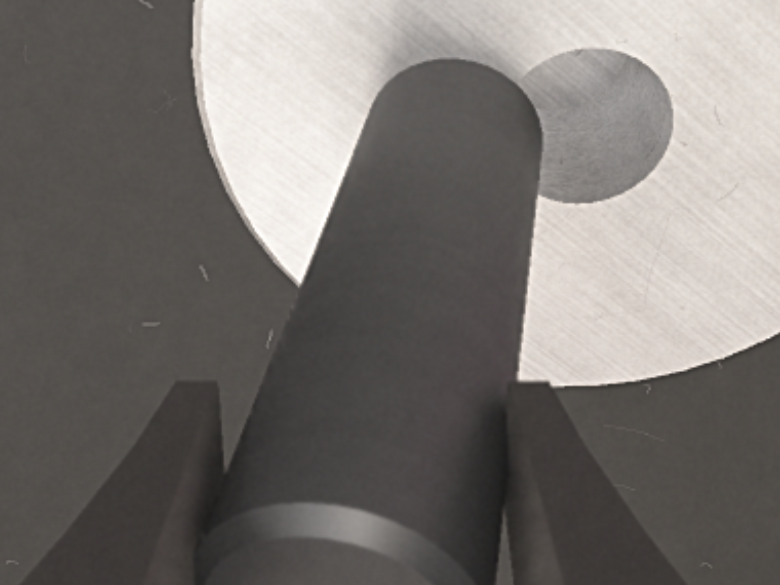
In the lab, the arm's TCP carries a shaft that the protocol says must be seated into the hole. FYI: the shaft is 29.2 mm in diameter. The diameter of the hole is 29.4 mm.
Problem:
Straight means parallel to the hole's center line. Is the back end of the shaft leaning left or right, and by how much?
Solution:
Left, 10°
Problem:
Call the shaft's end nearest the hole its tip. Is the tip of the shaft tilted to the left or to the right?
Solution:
The tip is tilted to the right.
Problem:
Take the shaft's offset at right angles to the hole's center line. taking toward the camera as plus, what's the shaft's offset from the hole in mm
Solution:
+6.2 mm
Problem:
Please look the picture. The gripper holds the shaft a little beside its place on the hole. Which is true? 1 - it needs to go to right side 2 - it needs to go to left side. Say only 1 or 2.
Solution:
1
